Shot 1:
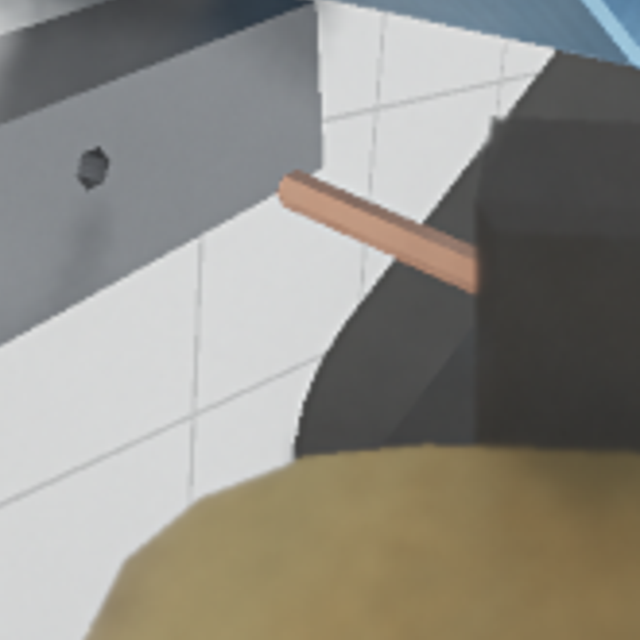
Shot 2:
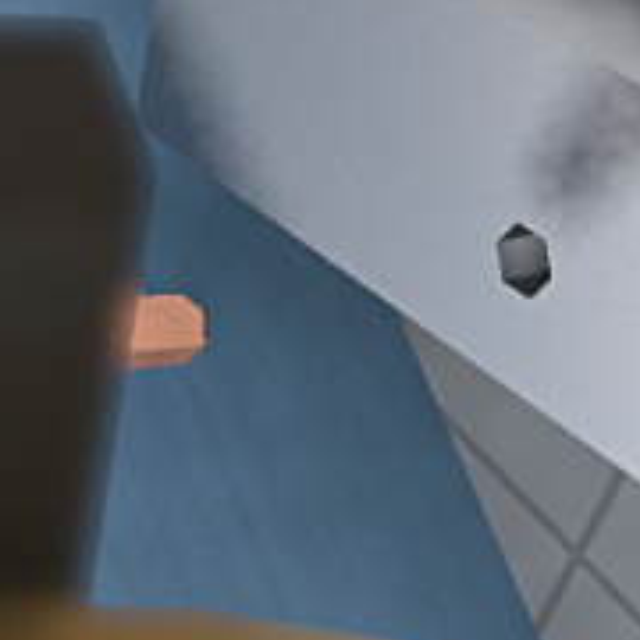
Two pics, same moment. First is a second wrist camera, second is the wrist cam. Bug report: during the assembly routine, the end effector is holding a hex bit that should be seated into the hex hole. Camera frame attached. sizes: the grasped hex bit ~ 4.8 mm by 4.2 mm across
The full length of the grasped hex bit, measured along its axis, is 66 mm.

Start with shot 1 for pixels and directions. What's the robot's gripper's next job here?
Swing the hex bit's rear end 7.3° toward the top of the picture and 4.6° to the near side, pivoting on its tip. Move the hex bit 4 mm toward the bottom of the picture and 3 mm to the near side. Then slide it straight in.
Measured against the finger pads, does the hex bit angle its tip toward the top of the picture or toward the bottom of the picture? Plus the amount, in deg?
up, 8.6°
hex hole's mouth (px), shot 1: (93, 168)
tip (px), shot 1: (287, 187)
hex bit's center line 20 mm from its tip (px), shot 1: (431, 251)
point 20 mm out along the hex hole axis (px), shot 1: (222, 206)
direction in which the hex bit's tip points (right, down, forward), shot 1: [-0.87, -0.38, 0.30]
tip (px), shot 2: (186, 328)
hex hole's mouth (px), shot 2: (523, 261)
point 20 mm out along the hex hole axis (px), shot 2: (303, 313)
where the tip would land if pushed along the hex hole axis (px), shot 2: (473, 261)
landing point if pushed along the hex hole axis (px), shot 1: (117, 138)
